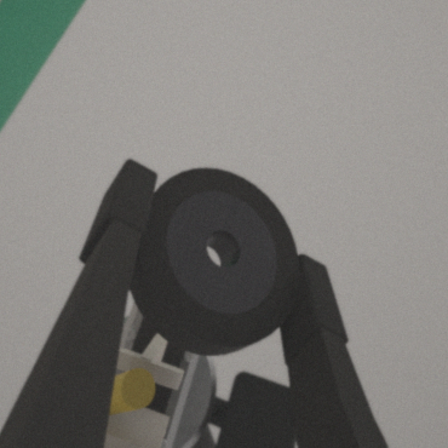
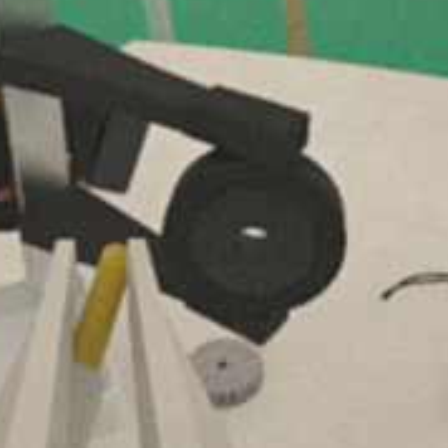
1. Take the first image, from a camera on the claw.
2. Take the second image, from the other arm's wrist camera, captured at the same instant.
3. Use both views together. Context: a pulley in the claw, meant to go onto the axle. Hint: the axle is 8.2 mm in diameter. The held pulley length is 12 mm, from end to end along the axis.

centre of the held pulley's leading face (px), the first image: (204, 263)
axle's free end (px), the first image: (138, 388)
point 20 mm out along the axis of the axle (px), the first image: (172, 377)
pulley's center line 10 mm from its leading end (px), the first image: (221, 250)
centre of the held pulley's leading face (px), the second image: (253, 245)
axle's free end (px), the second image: (118, 257)
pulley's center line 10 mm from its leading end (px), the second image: (256, 223)
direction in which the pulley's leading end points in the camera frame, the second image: [-0.20, 0.54, -0.82]
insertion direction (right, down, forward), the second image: [-0.16, 0.57, -0.81]
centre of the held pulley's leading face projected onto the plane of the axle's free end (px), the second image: (252, 248)
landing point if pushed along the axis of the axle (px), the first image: (202, 264)
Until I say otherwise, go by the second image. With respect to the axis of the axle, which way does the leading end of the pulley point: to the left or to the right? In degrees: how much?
left, 2.4°
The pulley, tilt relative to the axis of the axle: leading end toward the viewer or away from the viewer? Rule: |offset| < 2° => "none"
none
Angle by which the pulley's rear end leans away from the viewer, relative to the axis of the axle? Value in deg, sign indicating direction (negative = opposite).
1.3
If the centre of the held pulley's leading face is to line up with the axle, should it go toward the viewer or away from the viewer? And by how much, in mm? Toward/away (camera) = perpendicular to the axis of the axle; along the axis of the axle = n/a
away, 11 mm
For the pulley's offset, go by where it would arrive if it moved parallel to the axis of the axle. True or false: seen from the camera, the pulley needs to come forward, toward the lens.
False
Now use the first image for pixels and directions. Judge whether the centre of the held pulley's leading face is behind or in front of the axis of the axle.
behind
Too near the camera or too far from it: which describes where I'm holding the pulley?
Too far from it.
